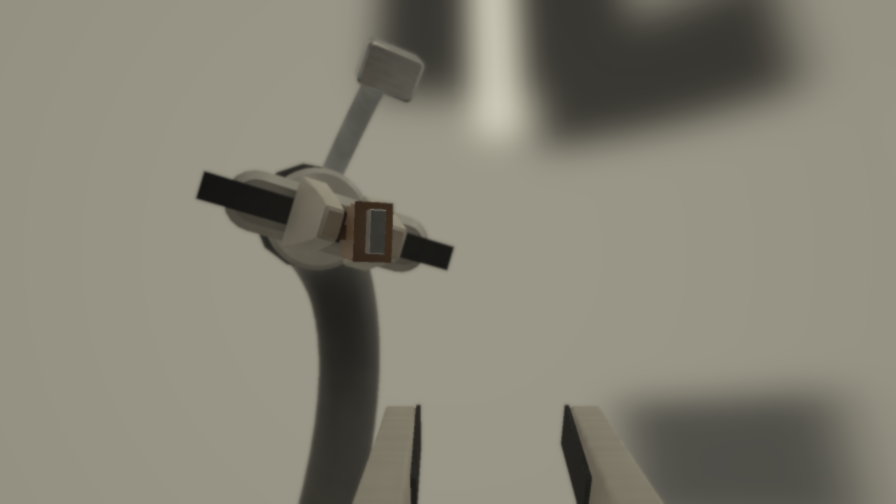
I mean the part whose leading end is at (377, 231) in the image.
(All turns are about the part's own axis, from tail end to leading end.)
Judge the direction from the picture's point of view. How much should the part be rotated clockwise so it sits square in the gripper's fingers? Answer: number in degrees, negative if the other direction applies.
+14

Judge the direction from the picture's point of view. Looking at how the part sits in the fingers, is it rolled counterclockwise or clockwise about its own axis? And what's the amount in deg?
14 deg counterclockwise

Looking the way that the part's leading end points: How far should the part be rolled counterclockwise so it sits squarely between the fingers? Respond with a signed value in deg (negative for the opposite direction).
+14
